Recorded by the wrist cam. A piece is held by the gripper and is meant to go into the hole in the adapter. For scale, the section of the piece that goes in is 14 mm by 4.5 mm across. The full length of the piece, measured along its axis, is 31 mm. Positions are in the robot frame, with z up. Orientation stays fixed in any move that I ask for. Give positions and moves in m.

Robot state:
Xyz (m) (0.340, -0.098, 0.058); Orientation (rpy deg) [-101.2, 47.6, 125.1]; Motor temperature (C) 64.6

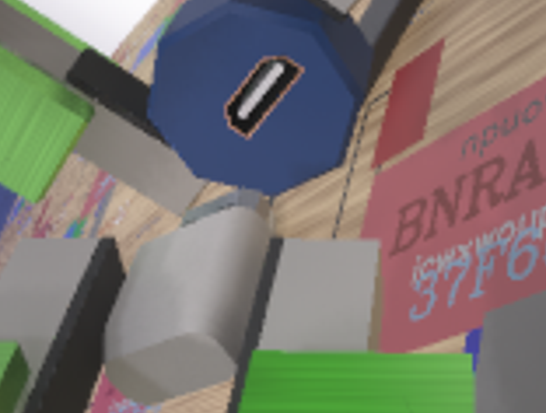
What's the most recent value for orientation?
[-101.2, 47.6, 125.1]

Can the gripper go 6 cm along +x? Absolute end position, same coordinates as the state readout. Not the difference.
(0.400, -0.098, 0.058)
